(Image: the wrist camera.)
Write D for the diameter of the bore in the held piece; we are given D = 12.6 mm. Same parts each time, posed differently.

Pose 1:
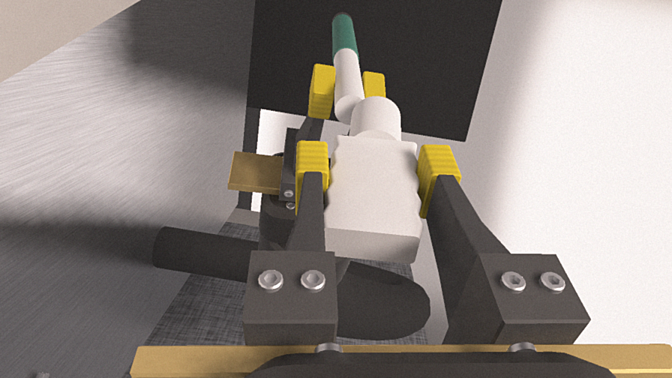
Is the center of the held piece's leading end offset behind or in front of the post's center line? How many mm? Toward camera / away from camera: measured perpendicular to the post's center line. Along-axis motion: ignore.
Behind, 3.6 mm

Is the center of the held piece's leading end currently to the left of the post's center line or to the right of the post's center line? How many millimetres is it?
Right, 9.1 mm

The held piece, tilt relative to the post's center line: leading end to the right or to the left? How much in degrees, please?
Right, 7°
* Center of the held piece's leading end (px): (375, 117)
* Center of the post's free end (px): (350, 110)
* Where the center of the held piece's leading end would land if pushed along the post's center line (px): (375, 115)

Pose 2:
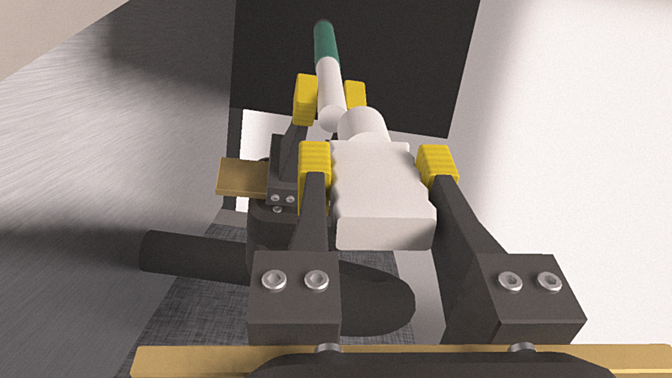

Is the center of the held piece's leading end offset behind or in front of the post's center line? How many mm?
Behind, 1.8 mm

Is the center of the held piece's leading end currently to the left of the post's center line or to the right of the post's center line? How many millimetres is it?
Right, 10.3 mm

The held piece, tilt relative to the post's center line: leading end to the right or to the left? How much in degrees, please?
0°
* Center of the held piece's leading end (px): (360, 128)
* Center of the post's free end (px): (333, 118)
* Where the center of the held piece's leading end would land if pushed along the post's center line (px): (358, 118)

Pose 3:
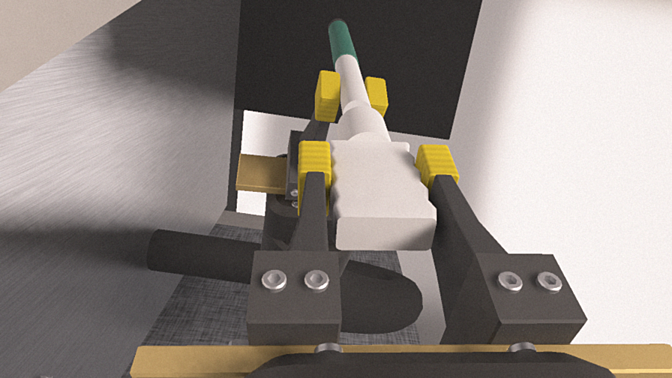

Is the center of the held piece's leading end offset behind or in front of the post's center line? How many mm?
0.0 mm

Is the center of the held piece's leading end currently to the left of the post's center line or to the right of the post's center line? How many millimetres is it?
0.0 mm

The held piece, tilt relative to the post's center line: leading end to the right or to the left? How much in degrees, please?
0°
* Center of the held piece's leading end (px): (360, 128)
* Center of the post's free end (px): (357, 113)
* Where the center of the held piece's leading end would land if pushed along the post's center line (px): (357, 113)

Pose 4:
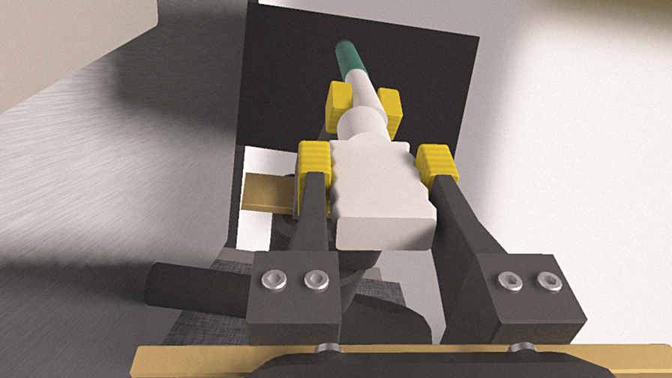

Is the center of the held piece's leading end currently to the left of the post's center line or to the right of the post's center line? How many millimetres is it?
Left, 5.0 mm

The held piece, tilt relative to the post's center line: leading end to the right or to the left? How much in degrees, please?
Right, 2°
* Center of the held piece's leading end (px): (360, 128)
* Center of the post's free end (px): (372, 121)
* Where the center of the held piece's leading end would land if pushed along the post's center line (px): (360, 125)

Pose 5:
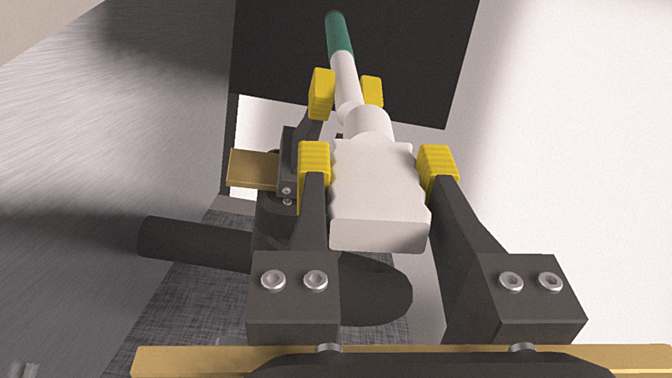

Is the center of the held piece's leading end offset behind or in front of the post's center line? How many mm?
Behind, 1.6 mm

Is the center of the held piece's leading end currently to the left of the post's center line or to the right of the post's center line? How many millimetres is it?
Right, 5.0 mm

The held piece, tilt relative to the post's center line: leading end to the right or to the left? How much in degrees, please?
Right, 3°
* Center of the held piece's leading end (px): (366, 126)
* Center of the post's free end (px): (351, 115)
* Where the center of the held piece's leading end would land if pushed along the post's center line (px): (364, 115)

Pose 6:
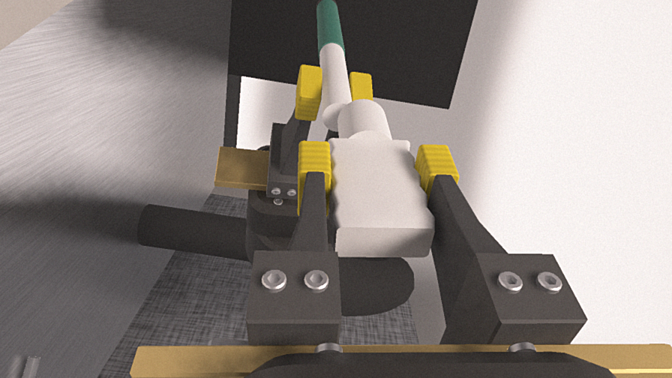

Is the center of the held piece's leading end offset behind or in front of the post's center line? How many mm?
Behind, 2.7 mm

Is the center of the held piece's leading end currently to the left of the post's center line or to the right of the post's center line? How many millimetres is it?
Right, 8.7 mm

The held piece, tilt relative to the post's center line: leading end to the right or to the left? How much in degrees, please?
0°
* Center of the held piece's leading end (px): (361, 120)
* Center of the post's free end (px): (338, 117)
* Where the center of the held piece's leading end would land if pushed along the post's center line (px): (361, 120)

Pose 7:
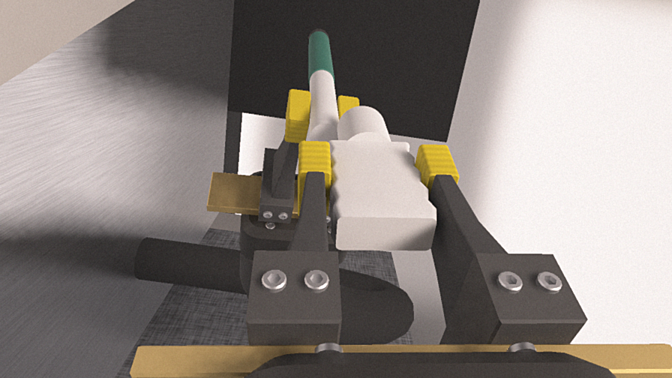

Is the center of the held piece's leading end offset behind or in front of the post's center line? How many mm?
In front, 1.8 mm

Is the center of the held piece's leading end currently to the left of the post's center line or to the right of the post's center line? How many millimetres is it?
Right, 14.3 mm

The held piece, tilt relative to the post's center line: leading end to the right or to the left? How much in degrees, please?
0°
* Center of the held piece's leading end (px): (360, 128)
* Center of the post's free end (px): (325, 137)
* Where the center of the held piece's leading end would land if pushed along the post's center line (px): (360, 128)

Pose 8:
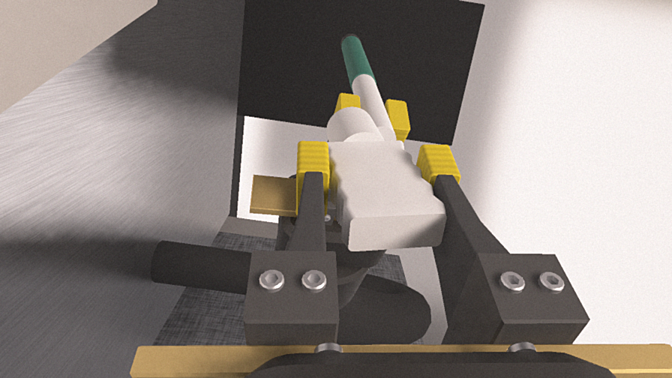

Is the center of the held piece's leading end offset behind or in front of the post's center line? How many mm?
In front, 9.1 mm

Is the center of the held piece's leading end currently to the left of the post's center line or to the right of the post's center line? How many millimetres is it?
Left, 10.7 mm

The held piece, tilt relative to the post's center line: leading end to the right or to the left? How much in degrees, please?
Left, 6°
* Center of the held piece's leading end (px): (350, 129)
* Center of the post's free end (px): (380, 140)
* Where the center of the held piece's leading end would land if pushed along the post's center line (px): (349, 127)
